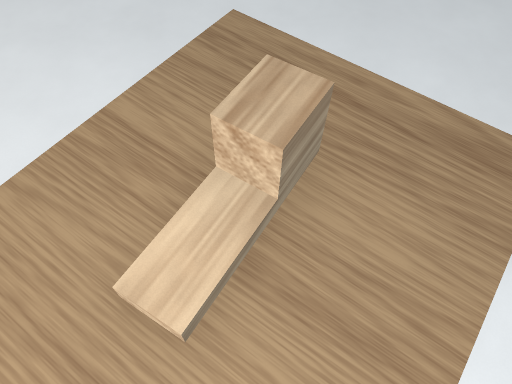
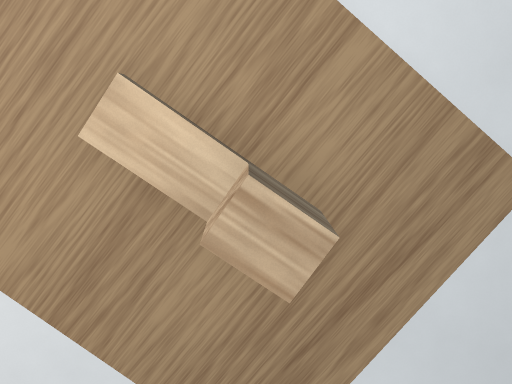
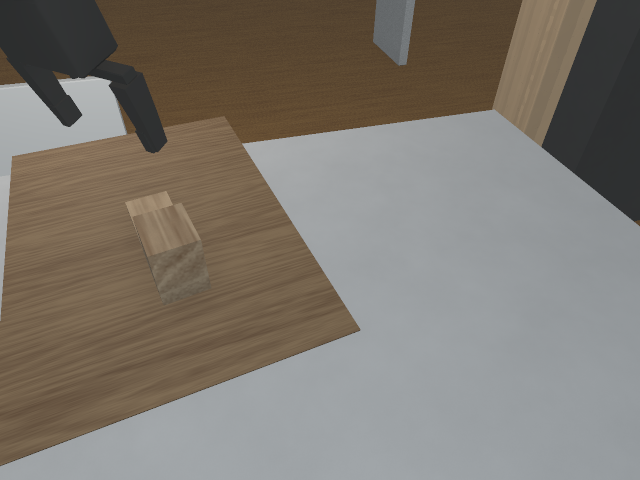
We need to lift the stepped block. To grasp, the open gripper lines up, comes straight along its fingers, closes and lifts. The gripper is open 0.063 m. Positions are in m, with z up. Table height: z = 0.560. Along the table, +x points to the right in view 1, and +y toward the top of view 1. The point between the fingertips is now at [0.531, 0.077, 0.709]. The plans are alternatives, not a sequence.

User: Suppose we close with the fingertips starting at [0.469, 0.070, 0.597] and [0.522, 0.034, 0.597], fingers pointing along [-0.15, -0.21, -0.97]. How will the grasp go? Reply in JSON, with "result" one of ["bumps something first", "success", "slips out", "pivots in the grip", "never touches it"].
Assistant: {"result": "success"}

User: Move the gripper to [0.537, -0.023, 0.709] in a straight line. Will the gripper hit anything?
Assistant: No.

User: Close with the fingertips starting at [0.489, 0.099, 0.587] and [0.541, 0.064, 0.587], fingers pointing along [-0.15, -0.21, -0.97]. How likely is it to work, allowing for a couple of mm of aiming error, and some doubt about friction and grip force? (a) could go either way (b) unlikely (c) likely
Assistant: c
